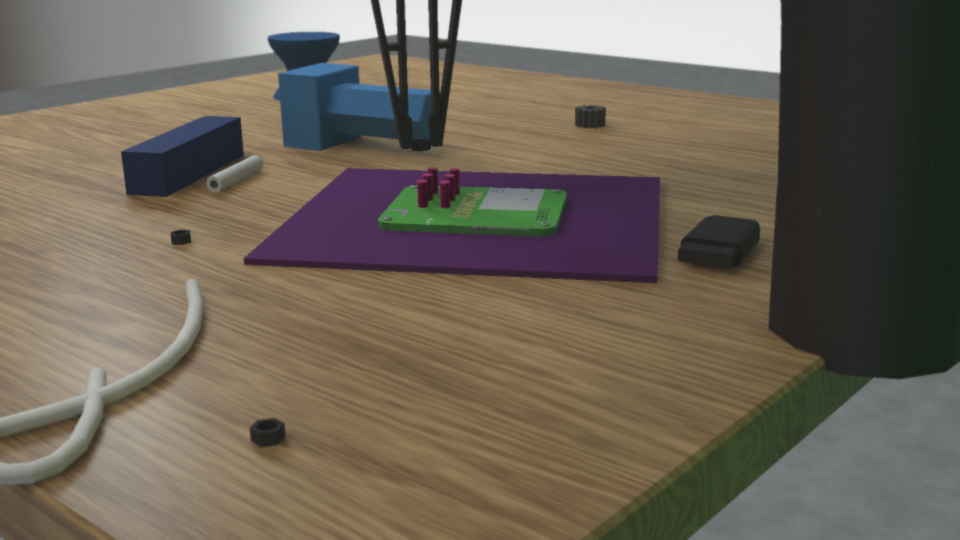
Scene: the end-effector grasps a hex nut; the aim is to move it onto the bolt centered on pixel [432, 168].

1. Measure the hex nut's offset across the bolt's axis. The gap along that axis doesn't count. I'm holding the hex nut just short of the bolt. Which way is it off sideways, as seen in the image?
Left.
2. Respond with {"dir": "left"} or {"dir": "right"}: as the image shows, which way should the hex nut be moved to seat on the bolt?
{"dir": "right"}
